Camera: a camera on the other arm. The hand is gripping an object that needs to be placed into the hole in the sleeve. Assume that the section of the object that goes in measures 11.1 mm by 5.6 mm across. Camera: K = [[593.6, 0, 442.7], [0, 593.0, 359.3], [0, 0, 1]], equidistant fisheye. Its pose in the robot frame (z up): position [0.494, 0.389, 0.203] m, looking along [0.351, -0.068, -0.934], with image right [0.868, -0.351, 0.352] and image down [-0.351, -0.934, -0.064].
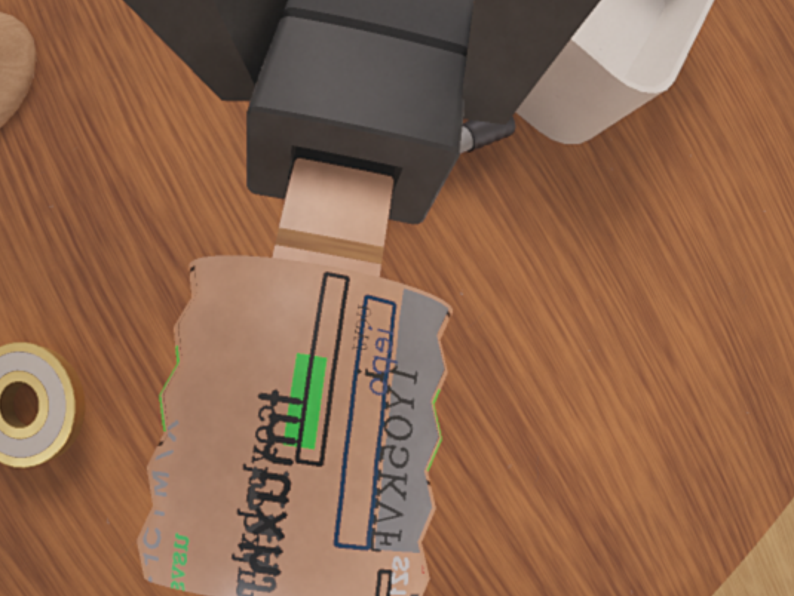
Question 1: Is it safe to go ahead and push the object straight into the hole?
Yes. It's lined up and straight, so slide it straight in.
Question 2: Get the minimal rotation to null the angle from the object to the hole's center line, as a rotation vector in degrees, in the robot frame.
[0, 0, 0]
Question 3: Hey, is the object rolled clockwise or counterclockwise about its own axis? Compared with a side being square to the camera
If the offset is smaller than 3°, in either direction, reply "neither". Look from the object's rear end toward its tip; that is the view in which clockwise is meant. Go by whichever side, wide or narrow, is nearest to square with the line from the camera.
neither
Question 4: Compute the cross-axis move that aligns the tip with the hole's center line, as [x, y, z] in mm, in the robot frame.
[0.0, 0.0, 0.0]
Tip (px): (341, 179)
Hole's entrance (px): (343, 173)
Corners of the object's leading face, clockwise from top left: (298, 158), (391, 176), (382, 200), (295, 183)
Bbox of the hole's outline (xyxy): [287, 145, 403, 199]
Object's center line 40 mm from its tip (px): (285, 543)
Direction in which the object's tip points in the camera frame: [0.08, -0.95, 0.30]
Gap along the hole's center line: 1 mm
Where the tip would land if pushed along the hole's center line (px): (343, 173)
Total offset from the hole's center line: 0 mm
